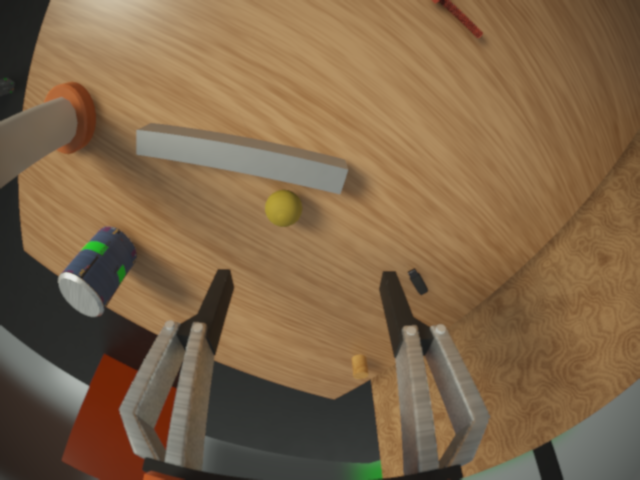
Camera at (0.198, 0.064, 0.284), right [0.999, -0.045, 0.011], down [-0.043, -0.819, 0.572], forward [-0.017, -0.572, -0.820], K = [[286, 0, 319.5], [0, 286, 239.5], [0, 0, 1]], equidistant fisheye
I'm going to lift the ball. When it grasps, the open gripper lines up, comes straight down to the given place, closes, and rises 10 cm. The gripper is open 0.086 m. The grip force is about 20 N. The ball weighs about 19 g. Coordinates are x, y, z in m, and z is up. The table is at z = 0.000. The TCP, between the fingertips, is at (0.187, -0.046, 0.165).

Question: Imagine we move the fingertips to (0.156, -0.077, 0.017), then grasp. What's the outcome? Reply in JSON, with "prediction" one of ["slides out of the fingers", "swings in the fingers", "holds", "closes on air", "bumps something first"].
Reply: {"prediction": "holds"}

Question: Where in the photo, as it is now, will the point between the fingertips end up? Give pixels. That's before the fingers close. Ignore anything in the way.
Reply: (283, 206)

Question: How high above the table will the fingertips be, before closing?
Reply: 0.017 m
